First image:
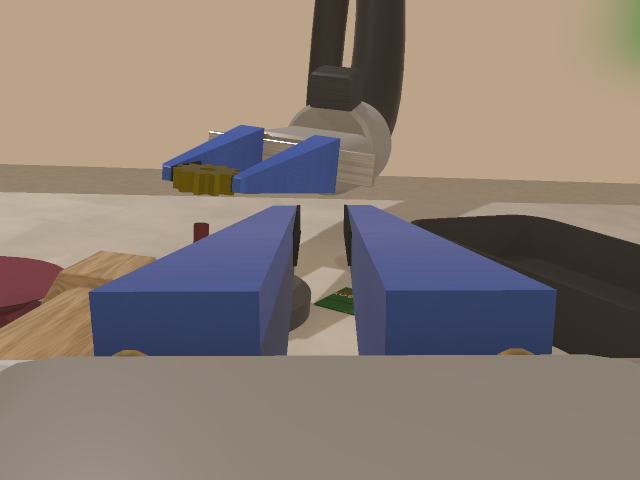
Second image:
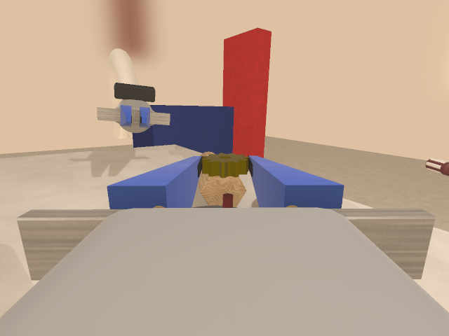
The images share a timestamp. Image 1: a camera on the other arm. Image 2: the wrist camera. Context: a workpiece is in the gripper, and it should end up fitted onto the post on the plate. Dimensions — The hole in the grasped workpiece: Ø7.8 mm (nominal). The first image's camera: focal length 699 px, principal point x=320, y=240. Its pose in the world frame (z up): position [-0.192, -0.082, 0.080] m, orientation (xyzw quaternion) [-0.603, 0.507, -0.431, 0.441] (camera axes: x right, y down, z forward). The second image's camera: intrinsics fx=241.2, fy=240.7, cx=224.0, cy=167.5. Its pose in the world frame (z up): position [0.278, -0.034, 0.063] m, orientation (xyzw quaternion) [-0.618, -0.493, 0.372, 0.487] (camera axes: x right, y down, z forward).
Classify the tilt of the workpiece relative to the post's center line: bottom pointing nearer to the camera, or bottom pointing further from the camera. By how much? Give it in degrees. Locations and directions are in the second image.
0.0°

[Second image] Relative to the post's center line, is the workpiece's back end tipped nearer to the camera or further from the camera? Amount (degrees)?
0.0°
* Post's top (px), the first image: x=201, y=224
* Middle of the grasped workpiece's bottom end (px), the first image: x=206, y=189
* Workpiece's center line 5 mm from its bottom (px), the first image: x=207, y=178
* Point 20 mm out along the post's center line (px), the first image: x=202, y=182
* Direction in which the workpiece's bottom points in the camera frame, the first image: [-0.10, 0.96, 0.25]
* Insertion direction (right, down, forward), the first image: [-0.07, 0.97, 0.24]
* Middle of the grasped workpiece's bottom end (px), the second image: x=225, y=171
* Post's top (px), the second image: x=227, y=195
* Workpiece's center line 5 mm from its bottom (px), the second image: x=225, y=164
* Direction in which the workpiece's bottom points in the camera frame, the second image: [0.00, 0.97, 0.25]
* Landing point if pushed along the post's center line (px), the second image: x=224, y=195
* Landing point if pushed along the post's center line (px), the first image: x=205, y=224
